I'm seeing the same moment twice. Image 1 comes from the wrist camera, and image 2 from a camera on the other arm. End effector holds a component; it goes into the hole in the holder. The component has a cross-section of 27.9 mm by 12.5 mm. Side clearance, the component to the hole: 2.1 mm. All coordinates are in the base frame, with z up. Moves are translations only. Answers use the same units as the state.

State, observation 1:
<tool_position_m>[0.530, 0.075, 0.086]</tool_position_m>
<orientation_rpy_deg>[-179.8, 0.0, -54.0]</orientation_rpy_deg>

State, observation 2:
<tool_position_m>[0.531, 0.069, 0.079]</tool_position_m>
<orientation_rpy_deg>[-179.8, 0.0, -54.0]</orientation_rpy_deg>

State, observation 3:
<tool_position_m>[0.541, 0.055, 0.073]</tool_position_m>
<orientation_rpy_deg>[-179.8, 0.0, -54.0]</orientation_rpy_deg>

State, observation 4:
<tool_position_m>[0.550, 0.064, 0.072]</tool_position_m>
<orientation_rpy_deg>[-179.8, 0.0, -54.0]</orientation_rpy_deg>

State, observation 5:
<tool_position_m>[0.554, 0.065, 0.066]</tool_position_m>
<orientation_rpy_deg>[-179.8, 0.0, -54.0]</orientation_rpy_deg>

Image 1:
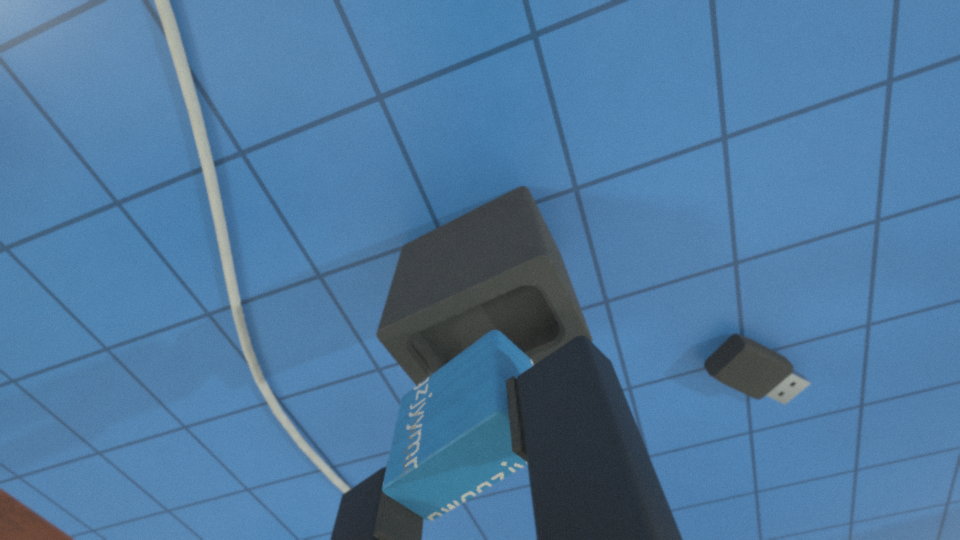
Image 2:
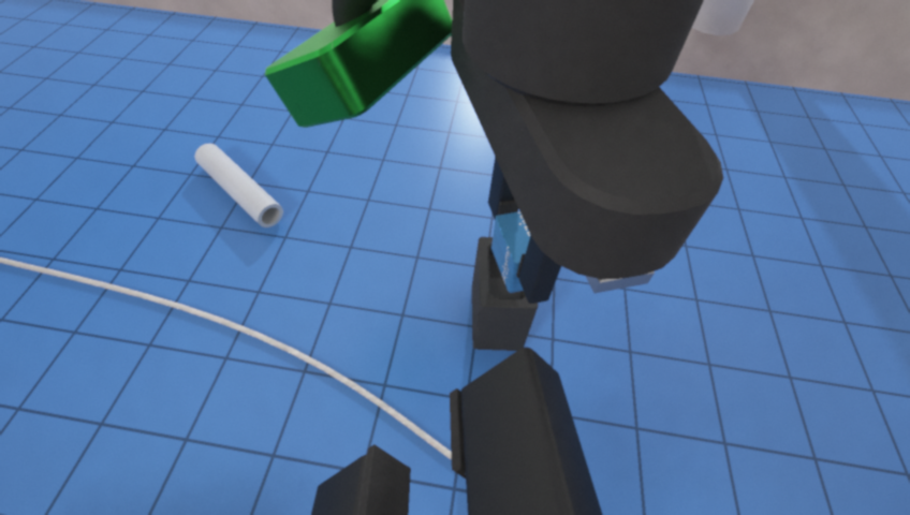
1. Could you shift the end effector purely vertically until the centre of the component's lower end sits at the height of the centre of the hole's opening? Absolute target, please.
[0.554, 0.065, 0.056]
